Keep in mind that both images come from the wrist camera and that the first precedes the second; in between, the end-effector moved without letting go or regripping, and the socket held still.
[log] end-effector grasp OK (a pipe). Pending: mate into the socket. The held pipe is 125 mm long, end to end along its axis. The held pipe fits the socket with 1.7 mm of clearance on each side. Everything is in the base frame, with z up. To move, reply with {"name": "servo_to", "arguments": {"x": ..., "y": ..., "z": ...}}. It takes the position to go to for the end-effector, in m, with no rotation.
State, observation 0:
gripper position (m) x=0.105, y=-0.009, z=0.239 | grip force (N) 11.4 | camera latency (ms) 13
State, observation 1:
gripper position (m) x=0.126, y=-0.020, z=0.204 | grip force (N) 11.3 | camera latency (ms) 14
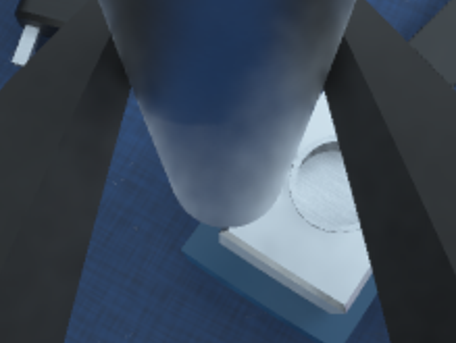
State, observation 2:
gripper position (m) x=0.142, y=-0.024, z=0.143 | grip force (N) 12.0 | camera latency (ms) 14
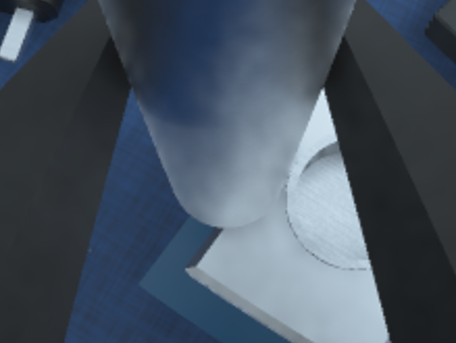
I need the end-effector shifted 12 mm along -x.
{"name": "servo_to", "arguments": {"x": 0.130, "y": -0.024, "z": 0.143}}
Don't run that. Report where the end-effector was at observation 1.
x=0.126, y=-0.020, z=0.204
